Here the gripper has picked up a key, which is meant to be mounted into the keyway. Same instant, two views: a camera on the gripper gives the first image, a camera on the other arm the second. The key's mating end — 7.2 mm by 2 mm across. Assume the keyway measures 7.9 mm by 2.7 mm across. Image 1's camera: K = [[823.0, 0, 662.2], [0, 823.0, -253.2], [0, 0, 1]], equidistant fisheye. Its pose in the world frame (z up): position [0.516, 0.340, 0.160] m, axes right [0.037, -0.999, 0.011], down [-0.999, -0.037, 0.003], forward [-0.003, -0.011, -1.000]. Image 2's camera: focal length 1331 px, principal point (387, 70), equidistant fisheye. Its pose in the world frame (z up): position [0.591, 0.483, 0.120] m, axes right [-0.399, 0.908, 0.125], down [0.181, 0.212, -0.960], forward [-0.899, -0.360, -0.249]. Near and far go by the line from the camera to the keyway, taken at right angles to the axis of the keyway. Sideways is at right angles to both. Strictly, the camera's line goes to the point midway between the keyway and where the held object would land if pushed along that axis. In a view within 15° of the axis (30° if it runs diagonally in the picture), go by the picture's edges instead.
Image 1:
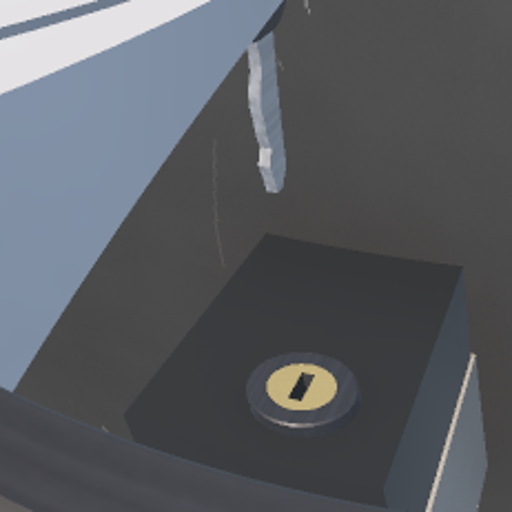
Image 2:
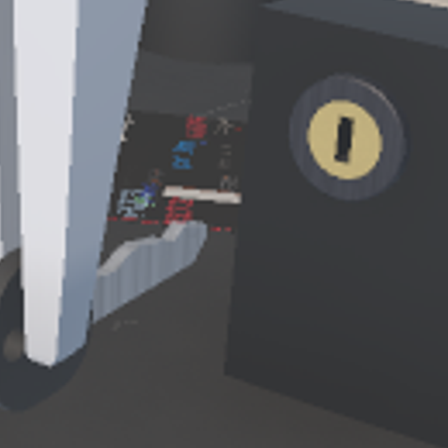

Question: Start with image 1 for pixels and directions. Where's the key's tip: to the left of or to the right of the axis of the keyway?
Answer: right

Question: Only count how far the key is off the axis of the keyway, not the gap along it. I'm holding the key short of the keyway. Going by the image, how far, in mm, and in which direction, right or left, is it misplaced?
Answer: 2.1 mm, right

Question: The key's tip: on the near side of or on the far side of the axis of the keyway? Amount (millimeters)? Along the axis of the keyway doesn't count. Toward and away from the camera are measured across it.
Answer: far side, 2.0 mm

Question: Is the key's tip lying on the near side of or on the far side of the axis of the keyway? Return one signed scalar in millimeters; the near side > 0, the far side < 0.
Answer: -2.0

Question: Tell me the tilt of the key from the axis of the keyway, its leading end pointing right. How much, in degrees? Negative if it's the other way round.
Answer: -0.2

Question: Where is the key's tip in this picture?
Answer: (274, 189)

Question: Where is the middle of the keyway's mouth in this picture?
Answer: (301, 386)

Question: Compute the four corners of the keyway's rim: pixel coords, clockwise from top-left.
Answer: (302, 372), (315, 375), (301, 401), (287, 398)

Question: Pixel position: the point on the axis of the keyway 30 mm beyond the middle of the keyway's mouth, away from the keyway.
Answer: (274, 263)

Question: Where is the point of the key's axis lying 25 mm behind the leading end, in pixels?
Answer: (259, 49)

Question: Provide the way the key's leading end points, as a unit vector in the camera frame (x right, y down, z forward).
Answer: [-0.03, 1.00, -0.01]

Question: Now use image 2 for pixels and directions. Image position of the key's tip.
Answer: (200, 229)

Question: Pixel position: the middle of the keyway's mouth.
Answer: (344, 140)

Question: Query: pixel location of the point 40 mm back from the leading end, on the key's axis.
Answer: (19, 332)

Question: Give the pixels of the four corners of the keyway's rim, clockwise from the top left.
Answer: (339, 115), (354, 119), (348, 164), (334, 160)

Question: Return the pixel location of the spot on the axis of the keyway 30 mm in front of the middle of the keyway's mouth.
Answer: (256, 187)

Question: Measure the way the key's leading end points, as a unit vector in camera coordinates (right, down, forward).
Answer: [0.40, -0.19, 0.90]

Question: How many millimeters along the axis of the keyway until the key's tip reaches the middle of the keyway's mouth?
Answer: 43.9 mm

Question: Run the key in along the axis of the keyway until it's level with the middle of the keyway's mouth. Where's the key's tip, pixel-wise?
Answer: (337, 154)

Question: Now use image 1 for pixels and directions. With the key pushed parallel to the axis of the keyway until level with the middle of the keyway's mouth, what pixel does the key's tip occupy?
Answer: (311, 378)

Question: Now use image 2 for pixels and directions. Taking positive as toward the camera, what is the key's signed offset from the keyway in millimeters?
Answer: -2.4 mm
